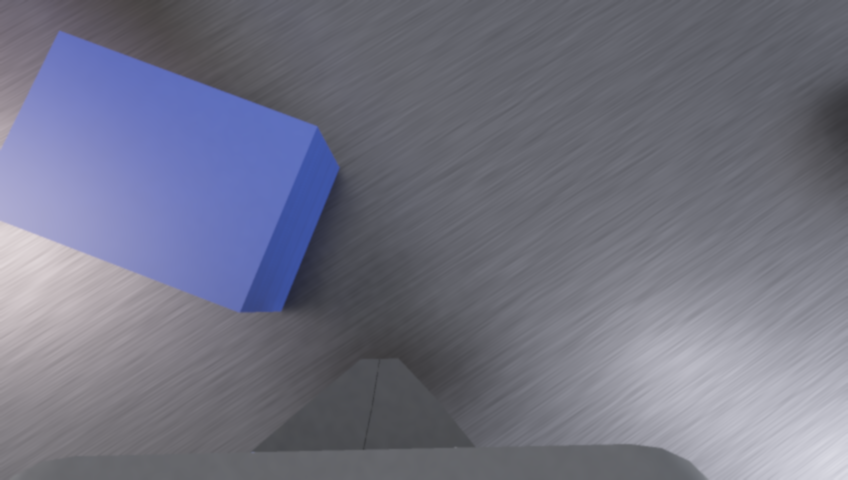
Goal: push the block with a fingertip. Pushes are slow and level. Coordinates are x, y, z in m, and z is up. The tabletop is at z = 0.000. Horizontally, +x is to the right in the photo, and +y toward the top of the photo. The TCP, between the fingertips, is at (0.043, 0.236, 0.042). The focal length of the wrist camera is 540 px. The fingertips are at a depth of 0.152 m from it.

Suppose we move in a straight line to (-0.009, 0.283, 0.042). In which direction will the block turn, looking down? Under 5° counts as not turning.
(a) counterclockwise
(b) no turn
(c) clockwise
b

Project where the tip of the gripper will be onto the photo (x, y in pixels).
(203, 218)
